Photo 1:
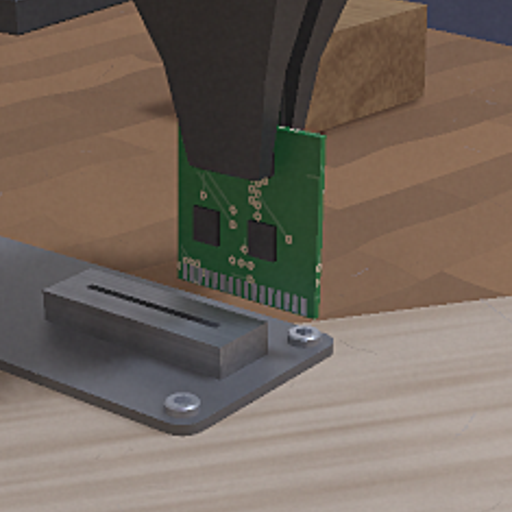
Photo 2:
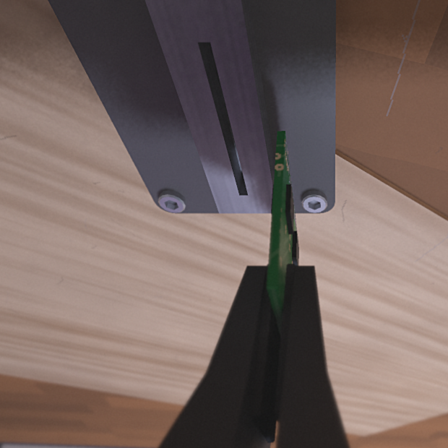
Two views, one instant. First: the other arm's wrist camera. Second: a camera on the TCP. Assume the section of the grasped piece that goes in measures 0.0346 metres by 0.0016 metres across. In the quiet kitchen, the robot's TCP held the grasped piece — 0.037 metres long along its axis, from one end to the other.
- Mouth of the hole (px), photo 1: (151, 305)
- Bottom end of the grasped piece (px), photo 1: (245, 297)
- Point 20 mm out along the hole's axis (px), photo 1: (147, 213)
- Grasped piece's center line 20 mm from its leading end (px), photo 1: (247, 203)
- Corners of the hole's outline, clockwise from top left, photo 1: (85, 287), (92, 284), (222, 324), (215, 328)
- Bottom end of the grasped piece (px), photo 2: (289, 193)
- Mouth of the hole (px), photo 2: (227, 132)
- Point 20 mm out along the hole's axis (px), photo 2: (210, 204)
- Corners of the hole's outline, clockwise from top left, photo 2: (197, 42), (210, 42), (248, 195), (239, 195)
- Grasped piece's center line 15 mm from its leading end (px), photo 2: (287, 244)
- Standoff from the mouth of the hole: 0.2 cm
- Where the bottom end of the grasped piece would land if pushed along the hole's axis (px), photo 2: (289, 188)
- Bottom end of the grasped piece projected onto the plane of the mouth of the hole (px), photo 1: (246, 305)

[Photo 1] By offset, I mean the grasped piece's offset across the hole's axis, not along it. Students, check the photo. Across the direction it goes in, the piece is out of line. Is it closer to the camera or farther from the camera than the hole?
Closer

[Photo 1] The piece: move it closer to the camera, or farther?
Farther

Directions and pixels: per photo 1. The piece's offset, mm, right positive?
19 mm

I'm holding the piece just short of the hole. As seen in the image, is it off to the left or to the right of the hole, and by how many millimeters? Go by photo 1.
To the right, 19 mm

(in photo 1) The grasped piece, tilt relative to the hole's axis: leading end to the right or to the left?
Left

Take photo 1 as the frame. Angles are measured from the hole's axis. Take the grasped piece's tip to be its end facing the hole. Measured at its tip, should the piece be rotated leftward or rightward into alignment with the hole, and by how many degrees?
Rightward, 2°

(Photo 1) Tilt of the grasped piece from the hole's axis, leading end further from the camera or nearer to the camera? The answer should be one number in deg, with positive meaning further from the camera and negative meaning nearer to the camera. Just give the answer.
-1
